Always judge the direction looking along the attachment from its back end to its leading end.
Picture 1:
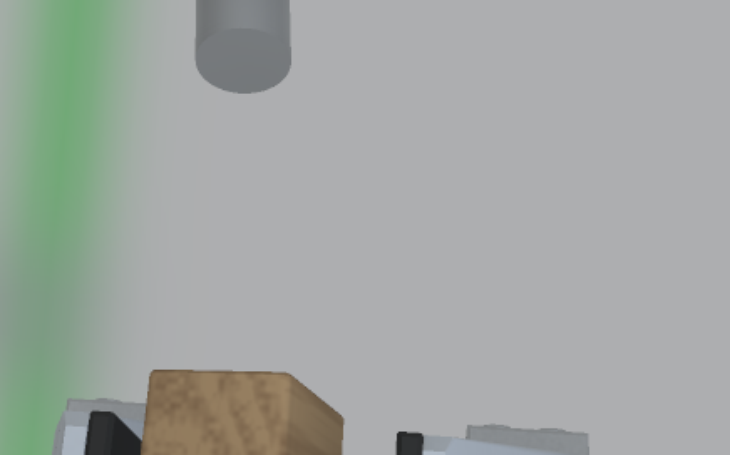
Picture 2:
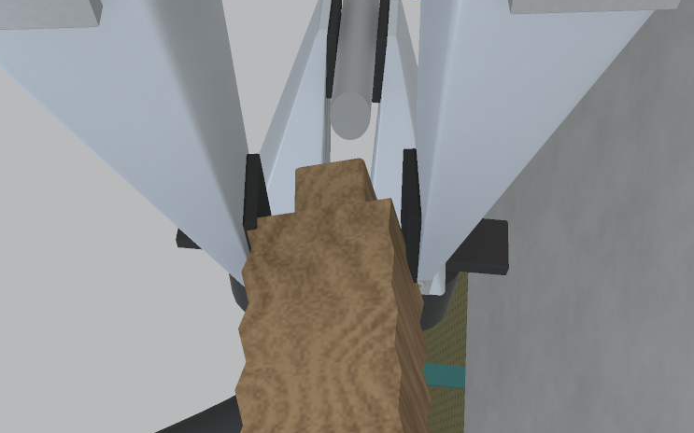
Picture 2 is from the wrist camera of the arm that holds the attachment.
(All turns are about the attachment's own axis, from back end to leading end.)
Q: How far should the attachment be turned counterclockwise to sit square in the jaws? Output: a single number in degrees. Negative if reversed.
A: -11
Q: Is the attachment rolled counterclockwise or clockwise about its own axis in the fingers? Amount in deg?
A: 11° counterclockwise
